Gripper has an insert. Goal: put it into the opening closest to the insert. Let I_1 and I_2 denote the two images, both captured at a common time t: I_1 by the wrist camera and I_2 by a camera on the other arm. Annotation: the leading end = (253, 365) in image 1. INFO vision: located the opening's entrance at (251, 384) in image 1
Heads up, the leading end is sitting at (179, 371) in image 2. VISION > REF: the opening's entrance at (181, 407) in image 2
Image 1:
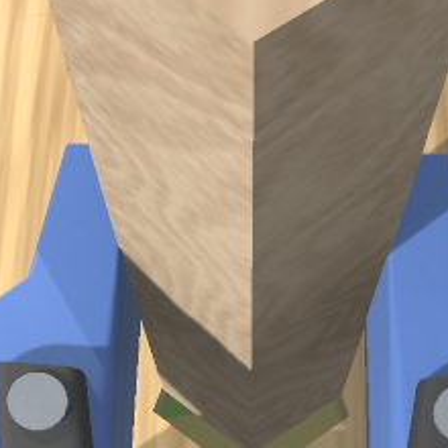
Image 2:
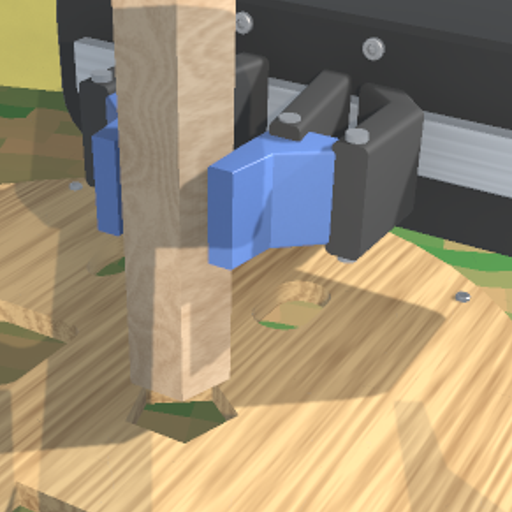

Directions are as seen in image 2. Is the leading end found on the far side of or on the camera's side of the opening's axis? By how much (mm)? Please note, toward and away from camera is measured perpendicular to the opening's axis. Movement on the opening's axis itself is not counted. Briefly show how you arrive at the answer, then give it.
Image 2: leading end at (179, 371), opening at (181, 407)
Image 1: leading end at (253, 365), opening at (251, 384)
Let g be the gap along the axis, d the offset away from image 2's camera, and s the offset to the right in image 2
s ≈ -0.2 mm
In image 2 it looks 8.0 mm out along the axis: 0.8 g + 0.59 d = 8.0
In image 1 it looks 2.4 mm out along the axis: 0.22 g - 0.81 d - 0.54 s = 2.4
Solving: g = 10.1 mm, d = -0.1 mm
Answer: Camera's side, 0.1 mm
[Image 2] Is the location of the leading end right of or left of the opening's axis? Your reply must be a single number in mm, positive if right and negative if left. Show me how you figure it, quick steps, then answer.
Leading end at (179, 371), opening at (181, 407)
Gap along the axis ≈ 10.1 mm
Pushed straight in, it lands at (180, 407)
Its miss has a component of 0.9 px left
Scale that way ≈ 4.37 px/mm
Offset = 0.9 / 4.37 = 0.2 mm
Answer: -0.2
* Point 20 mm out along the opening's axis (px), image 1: (252, 347)
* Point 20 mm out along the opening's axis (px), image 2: (180, 333)
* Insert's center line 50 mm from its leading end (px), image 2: (176, 163)
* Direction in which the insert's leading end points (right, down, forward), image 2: [-0.05, 0.83, 0.56]
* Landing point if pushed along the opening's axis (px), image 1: (252, 382)
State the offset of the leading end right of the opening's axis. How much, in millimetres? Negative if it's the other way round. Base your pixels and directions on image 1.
0.1
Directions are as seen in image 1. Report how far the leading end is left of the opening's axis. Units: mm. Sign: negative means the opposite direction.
-0.1
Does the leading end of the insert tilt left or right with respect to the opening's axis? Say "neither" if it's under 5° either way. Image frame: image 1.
neither
